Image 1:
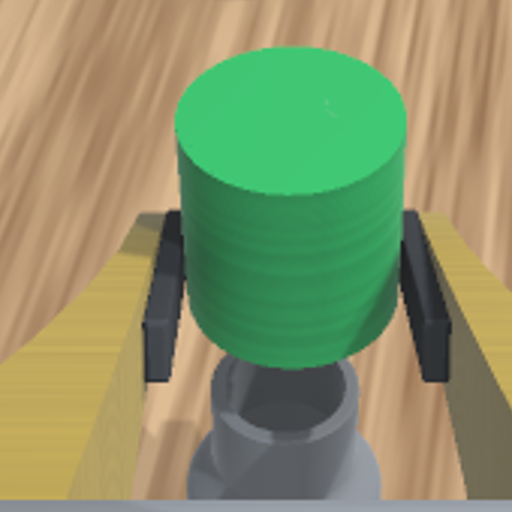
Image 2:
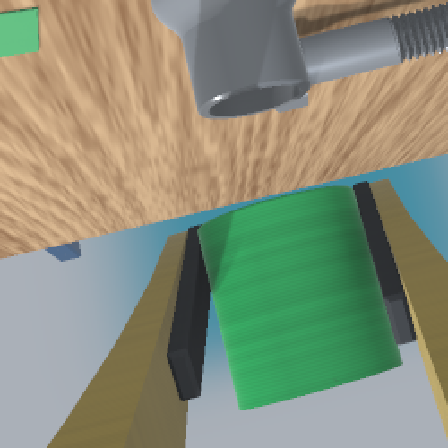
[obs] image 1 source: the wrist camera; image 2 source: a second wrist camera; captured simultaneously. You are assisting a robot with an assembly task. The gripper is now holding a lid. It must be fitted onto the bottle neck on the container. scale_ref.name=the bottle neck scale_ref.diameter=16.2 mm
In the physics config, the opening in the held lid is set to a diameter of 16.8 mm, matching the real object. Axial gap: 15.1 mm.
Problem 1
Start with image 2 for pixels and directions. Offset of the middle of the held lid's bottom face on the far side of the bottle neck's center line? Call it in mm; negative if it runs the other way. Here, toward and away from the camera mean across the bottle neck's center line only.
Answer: -1
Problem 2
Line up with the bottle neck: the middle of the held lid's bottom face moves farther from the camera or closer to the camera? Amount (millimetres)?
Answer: farther, 1 mm
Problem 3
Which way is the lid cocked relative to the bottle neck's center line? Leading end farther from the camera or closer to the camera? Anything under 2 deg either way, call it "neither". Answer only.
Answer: neither
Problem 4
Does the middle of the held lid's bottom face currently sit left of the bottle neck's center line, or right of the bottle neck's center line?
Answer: left
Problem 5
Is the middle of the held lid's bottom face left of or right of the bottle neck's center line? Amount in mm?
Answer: left, 1 mm
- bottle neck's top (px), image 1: [285, 385]
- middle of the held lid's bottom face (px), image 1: [293, 292]
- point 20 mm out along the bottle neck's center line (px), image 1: [286, 253]
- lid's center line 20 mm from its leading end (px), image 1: [291, 143]
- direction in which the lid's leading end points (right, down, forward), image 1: [0.02, 0.72, 0.69]
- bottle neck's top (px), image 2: [255, 101]
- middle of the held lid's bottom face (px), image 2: [275, 208]
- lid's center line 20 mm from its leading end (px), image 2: [314, 361]
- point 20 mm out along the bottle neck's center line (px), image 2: [289, 243]
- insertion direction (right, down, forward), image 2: [-0.24, -0.92, 0.30]
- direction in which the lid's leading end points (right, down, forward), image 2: [-0.26, -0.92, 0.30]
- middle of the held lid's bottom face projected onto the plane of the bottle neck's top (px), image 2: [249, 101]
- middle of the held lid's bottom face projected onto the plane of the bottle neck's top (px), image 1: [291, 389]
